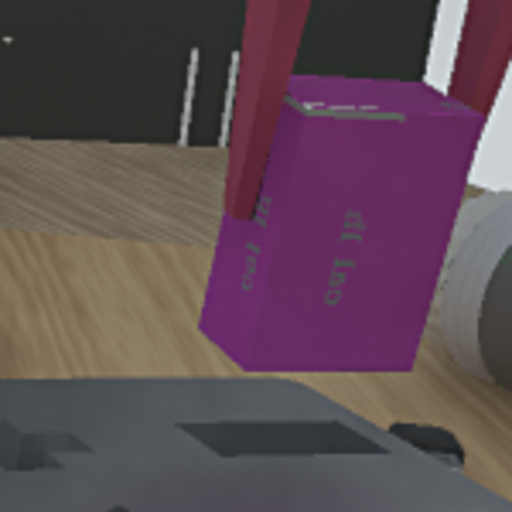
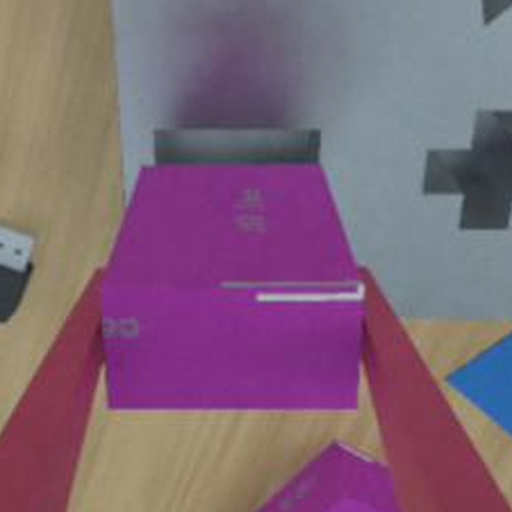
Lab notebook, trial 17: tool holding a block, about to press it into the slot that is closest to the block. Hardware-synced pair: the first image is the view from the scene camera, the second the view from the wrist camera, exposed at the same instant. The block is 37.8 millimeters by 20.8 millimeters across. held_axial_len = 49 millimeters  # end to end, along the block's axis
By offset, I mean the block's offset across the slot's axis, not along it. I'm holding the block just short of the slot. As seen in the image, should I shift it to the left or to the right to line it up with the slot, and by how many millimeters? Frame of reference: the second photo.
To the right, 1.2 mm

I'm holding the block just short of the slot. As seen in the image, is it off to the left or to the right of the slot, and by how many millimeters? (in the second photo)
To the left, 1.2 mm

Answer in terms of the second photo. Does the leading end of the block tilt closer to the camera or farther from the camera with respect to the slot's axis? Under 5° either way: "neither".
farther

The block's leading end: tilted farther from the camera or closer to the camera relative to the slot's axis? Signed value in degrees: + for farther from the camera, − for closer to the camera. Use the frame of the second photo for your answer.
+8

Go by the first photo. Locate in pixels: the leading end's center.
x=304, y=350

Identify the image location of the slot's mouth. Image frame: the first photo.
x=282, y=438

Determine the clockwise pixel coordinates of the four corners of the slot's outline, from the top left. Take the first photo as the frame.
x=172, y=423, x=337, y=420, x=392, y=453, x=222, y=456

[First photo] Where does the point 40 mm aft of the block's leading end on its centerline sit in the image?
x=357, y=142

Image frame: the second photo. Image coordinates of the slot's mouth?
x=236, y=171

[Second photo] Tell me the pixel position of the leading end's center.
x=231, y=209

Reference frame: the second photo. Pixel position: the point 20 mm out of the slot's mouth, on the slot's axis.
x=237, y=218

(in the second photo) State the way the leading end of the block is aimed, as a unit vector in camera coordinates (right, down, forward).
[0.01, -0.26, 0.97]

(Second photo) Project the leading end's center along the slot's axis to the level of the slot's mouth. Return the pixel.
x=231, y=169

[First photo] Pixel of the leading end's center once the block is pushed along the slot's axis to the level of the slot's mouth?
x=288, y=438

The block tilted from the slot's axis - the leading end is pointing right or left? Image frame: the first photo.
left

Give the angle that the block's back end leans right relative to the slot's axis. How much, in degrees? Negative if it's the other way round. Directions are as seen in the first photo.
+4
